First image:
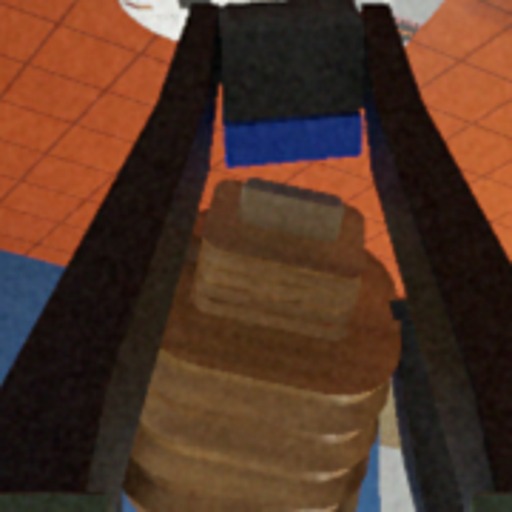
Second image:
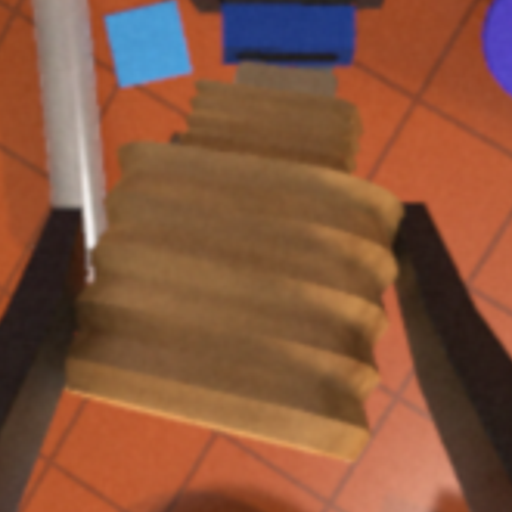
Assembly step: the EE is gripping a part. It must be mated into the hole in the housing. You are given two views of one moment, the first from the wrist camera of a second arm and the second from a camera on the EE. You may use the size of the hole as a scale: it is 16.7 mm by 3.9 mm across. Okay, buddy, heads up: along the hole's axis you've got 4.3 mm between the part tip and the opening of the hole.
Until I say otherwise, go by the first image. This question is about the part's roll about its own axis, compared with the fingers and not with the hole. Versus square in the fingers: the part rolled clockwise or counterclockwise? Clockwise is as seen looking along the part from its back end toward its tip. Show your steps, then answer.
Across its tip, its midline runs from (247, 181) to (342, 202)
Square in the fingers, that would run from (247, 188) to (341, 195)
So it's rolled about 12° counterclockwise
=> counterclockwise
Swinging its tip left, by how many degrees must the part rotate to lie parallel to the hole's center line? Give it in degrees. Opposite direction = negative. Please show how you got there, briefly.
Tip at (294, 192)
50 mm back along its center line: (236, 444)
If it were straight, that would be at (297, 441)
The difference has a component of 60.1 px left
At about 5.98 px/mm, that's 60.1 / 5.98 = 10.1 mm
Its back end leans asin(10.1 / 50) = 12° that way, so its tip points right
=> 12
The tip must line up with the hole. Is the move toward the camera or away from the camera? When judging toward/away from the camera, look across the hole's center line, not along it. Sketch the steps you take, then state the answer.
The first image: tip at (294, 192), hole at (291, 145)
The second image: tip at (287, 70), hole at (287, 57)
Let g be the gap along the axis, d the offset away from the first image's camera, and s the offset to the right in the first image
s ≈ 0.5 mm
In the first image it looks 6.6 mm out along the axis: 0.8 g - 0.6 d = 6.6
In the second image it looks 2.1 mm out along the axis: 0.93 g + 0.37 d - 0.03 s = 2.1
Solving: g = 4.3 mm, d = -5.2 mm
=> away
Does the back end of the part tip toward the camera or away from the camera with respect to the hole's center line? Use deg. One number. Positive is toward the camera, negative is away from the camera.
1
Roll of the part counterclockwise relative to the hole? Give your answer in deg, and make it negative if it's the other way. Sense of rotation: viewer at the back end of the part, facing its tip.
12
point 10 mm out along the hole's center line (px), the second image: (287, 117)
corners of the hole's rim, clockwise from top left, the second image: (235, 51), (340, 53), (338, 62), (235, 60)
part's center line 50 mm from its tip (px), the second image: (211, 417)
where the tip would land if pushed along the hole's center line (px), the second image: (287, 44)
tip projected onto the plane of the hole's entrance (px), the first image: (294, 167)
